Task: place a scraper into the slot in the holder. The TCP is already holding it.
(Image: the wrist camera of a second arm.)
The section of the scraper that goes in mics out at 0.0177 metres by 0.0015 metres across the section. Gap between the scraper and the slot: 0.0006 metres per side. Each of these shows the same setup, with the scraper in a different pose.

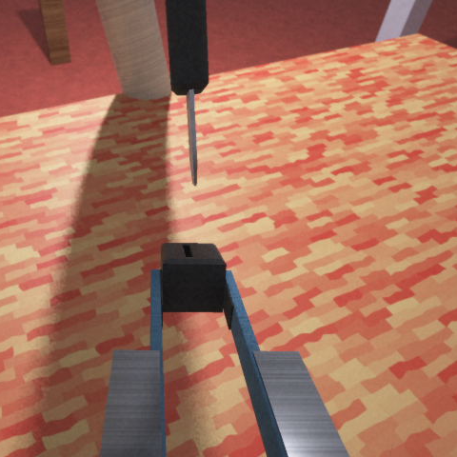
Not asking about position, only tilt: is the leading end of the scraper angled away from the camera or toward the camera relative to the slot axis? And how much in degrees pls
toward, 1°
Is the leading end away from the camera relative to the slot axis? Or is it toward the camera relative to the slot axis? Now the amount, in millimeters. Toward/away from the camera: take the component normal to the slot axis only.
toward, 9 mm
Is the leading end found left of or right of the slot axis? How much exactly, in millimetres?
right, 2 mm
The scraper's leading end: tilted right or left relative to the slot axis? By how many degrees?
right, 6°

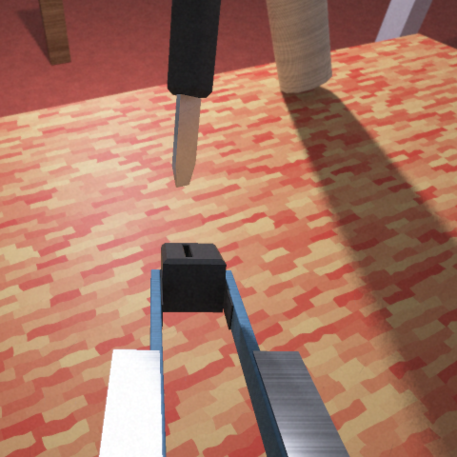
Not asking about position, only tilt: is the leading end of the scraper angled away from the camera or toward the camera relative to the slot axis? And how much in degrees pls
away, 1°
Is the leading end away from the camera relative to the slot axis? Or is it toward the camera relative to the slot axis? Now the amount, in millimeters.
toward, 5 mm
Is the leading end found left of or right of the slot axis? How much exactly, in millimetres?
left, 3 mm
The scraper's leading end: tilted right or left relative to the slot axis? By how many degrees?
left, 2°

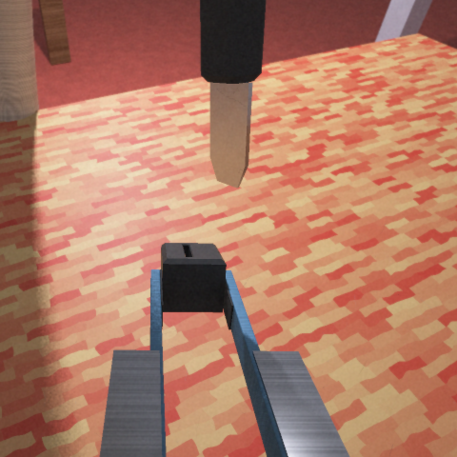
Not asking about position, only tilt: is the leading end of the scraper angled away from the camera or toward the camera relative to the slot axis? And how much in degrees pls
away, 12°
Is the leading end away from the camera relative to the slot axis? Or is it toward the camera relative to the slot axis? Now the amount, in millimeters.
toward, 21 mm
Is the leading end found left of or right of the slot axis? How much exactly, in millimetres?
right, 14 mm
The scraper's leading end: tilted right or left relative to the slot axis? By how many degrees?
right, 3°

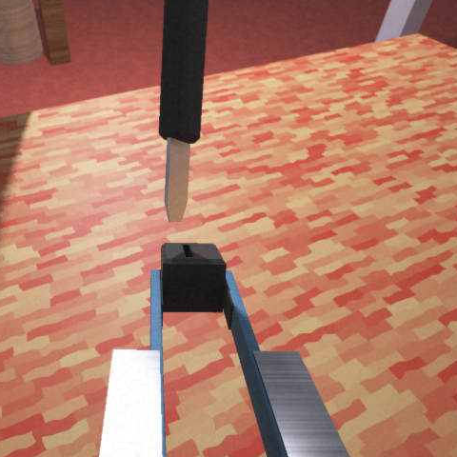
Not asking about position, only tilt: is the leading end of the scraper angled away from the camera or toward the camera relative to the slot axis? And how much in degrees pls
toward, 10°
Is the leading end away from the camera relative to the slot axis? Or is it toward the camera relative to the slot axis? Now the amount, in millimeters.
toward, 1 mm
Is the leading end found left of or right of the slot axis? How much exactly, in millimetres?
left, 6 mm
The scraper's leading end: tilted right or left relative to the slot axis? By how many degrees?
left, 1°

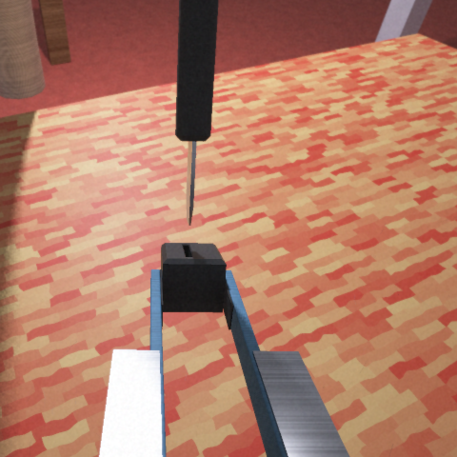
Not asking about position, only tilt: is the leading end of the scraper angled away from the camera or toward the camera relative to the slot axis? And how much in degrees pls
0°
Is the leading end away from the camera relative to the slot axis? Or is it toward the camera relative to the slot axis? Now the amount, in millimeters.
0 mm
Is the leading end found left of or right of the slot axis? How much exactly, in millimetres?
0 mm
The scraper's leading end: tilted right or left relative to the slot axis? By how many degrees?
0°

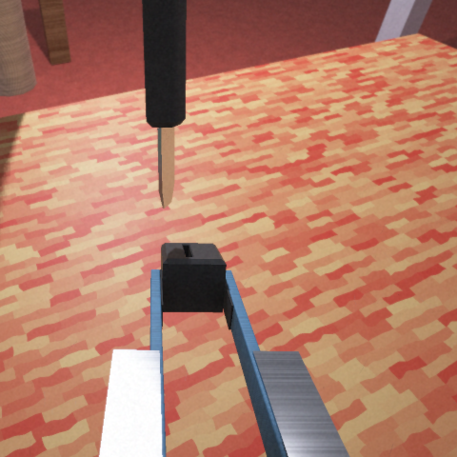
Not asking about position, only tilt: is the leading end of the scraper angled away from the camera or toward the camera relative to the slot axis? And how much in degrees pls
away, 6°
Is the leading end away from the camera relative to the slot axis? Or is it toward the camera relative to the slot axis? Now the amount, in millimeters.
away, 8 mm
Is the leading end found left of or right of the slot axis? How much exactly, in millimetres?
left, 9 mm
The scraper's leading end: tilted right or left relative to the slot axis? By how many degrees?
right, 2°

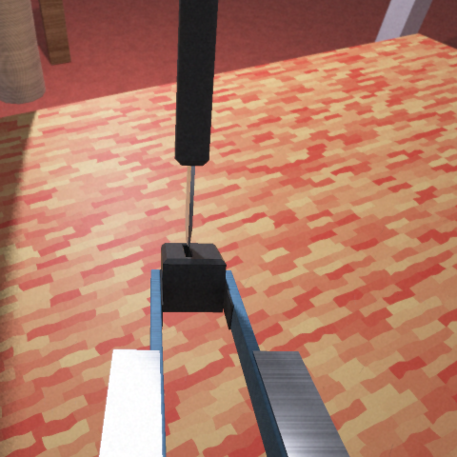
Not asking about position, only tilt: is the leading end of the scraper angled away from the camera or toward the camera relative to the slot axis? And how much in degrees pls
0°
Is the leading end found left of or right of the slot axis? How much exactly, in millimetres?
0 mm
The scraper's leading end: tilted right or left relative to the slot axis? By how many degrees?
0°

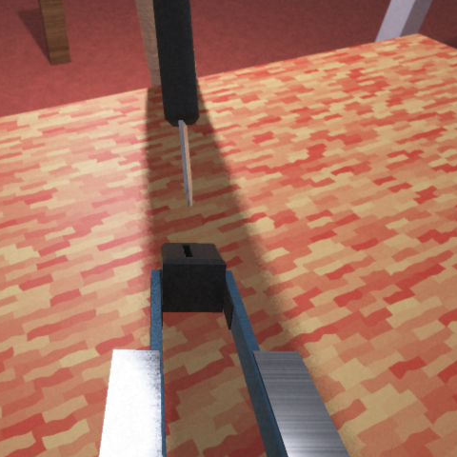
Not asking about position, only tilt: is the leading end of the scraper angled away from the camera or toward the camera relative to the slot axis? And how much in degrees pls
toward, 7°
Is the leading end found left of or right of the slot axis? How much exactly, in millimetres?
0 mm
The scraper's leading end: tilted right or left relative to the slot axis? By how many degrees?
right, 8°
